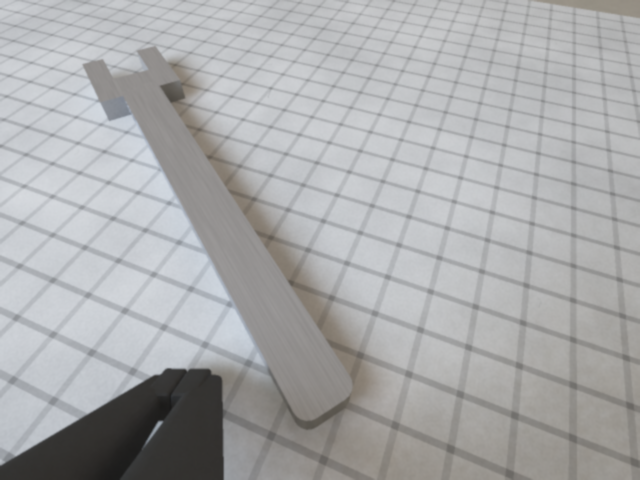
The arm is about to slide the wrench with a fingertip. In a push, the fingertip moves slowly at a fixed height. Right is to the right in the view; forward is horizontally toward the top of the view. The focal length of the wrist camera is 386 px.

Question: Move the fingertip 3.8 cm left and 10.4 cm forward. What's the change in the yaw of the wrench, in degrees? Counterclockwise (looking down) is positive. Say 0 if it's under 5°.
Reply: 0

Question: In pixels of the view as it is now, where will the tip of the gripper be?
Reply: (152, 147)

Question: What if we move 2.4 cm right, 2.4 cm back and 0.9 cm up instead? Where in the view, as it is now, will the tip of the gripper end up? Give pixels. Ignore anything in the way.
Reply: (260, 474)
